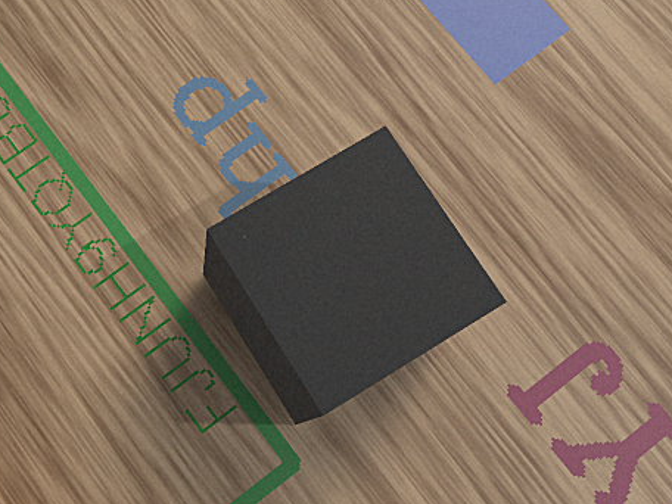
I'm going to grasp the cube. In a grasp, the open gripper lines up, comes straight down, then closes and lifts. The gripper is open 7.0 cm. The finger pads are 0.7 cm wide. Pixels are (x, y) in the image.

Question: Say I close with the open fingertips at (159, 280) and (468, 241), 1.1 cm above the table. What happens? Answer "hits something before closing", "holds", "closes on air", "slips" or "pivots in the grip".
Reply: holds
